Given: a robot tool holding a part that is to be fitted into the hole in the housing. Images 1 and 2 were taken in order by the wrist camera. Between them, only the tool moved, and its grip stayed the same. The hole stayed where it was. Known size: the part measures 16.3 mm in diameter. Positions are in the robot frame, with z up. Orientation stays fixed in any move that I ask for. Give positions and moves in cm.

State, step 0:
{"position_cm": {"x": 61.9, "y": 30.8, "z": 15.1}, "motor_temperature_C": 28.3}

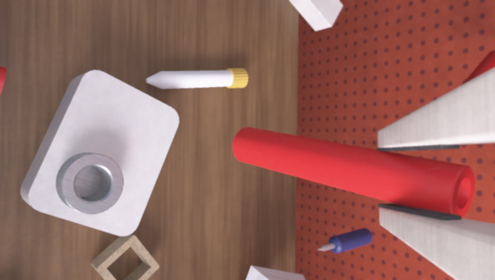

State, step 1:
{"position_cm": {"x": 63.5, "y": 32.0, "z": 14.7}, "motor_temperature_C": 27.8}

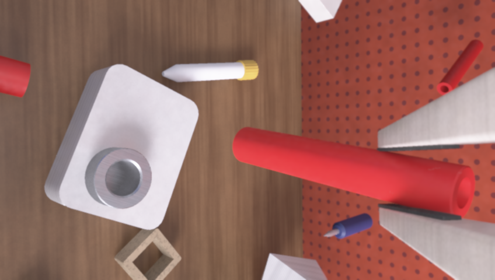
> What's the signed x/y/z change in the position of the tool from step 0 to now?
{"x": 1.6, "y": 1.2, "z": -0.4}

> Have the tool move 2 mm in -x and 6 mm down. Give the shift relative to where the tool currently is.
{"x": -0.2, "y": 0.0, "z": -0.6}
